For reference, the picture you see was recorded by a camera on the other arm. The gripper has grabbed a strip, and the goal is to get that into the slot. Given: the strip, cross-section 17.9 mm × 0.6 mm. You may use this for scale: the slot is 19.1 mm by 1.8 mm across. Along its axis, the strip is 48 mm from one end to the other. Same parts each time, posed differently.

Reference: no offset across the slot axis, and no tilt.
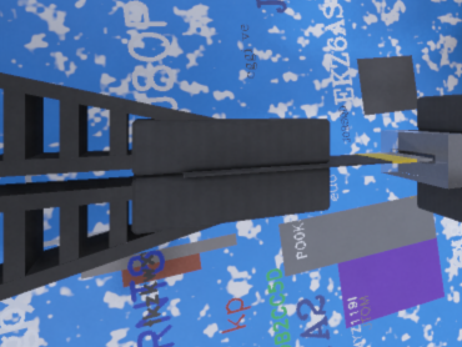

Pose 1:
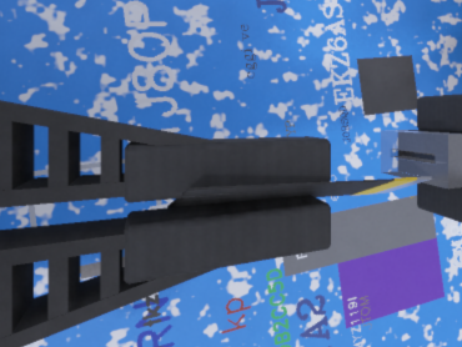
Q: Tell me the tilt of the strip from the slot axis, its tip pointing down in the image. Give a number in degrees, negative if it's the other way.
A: 2.3
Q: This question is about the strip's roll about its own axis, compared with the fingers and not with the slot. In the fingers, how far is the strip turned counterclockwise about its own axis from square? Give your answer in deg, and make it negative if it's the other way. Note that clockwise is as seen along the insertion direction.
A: 17.8
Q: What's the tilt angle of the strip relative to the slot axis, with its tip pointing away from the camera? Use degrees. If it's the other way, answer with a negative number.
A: 6.2
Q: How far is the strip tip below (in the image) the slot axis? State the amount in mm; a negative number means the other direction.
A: 6.7
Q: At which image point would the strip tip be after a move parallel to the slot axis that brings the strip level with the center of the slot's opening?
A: [410, 185]

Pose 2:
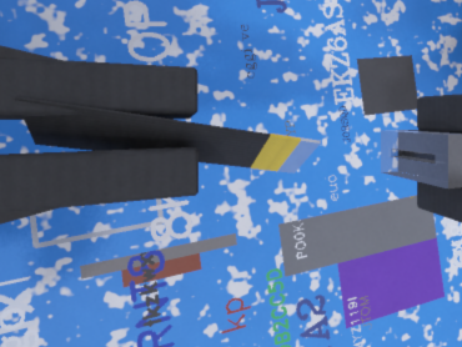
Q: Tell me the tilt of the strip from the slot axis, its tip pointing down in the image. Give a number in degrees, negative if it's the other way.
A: 10.2
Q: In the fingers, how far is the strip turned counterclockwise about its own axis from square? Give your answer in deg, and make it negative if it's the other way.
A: 21.4
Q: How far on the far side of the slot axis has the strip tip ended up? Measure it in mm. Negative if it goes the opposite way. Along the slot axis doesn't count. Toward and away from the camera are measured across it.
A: 6.0
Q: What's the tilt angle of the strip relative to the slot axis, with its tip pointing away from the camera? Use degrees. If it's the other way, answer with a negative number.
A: -2.6
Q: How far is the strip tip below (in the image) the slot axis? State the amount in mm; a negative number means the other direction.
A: -0.9
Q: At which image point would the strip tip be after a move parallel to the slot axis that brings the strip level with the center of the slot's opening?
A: [397, 153]

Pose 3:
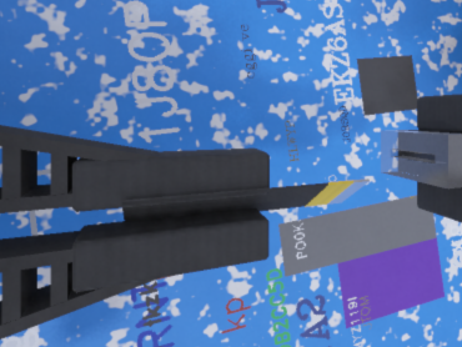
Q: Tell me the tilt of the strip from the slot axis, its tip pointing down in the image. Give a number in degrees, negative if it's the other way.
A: 0.2
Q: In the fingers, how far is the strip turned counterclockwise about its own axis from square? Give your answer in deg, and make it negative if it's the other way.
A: 27.1
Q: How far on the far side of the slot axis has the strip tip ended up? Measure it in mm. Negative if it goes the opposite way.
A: 13.2
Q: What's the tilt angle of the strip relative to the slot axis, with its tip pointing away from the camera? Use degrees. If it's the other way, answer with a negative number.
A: -0.1
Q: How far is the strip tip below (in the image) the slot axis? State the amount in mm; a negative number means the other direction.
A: 7.3
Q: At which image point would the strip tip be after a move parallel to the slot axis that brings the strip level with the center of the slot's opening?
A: [385, 188]

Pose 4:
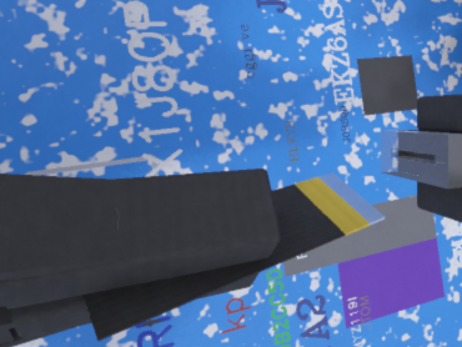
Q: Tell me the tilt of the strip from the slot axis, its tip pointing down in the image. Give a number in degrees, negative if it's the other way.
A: -10.1
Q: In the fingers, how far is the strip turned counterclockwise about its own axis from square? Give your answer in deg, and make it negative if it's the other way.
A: 26.6
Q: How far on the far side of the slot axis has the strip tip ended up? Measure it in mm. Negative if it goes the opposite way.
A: -0.1
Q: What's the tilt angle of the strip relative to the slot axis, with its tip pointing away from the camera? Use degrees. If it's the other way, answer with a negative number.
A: 11.6
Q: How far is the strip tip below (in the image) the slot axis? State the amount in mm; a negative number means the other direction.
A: 7.5
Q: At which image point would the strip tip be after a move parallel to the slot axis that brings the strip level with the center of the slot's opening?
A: [413, 188]

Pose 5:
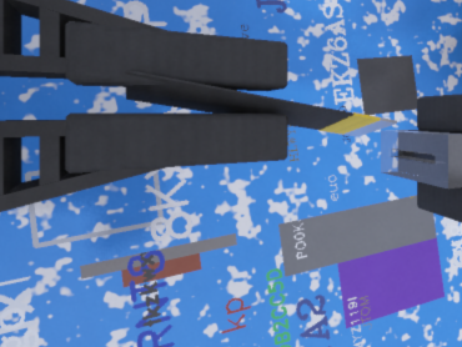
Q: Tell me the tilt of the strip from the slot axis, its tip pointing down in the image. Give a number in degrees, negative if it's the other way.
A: 9.7
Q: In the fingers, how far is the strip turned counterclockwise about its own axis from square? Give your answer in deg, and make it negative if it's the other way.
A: 11.6
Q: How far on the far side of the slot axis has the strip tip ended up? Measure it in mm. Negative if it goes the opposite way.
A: 0.2
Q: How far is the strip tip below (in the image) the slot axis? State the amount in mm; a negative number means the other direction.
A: -6.4
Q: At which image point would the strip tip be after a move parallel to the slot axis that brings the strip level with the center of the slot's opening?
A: [408, 128]

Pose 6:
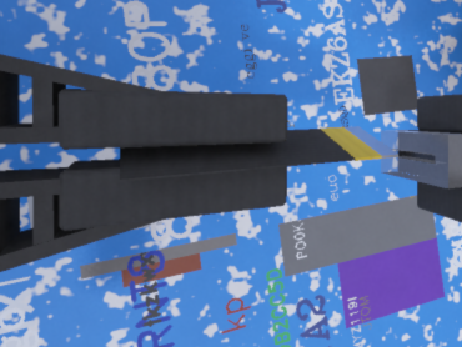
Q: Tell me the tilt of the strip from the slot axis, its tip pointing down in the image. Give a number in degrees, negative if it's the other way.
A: -1.4
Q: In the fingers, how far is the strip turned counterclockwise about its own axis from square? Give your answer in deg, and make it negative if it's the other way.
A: -15.6
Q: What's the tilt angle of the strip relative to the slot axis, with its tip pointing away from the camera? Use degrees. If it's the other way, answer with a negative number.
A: 2.1
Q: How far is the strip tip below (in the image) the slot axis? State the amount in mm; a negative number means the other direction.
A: -3.9
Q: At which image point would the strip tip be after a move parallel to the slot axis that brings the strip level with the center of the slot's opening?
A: [410, 139]

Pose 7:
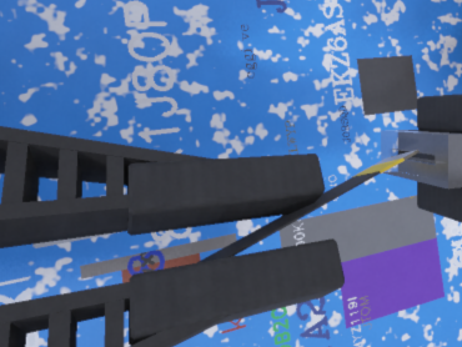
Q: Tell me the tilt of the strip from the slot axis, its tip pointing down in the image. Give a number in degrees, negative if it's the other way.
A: -23.0
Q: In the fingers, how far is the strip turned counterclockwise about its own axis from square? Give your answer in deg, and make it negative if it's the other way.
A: -18.6
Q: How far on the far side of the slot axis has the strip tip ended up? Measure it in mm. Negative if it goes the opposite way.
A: -0.1
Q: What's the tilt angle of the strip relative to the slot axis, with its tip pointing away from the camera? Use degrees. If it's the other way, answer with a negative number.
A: -4.2
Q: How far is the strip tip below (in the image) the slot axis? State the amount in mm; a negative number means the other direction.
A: -0.3
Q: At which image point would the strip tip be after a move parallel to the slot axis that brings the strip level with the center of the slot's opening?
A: [410, 154]
